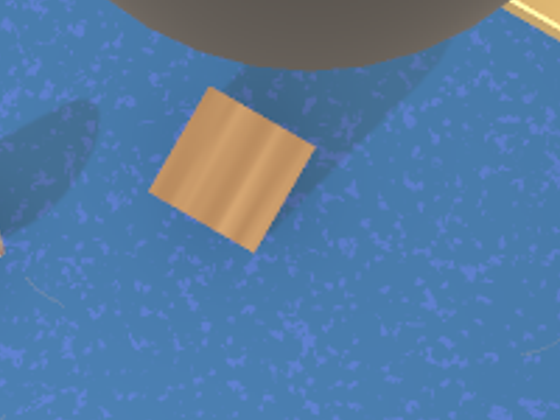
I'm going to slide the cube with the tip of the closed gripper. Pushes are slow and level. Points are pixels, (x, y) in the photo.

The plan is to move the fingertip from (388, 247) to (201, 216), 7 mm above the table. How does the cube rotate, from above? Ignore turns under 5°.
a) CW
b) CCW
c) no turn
a
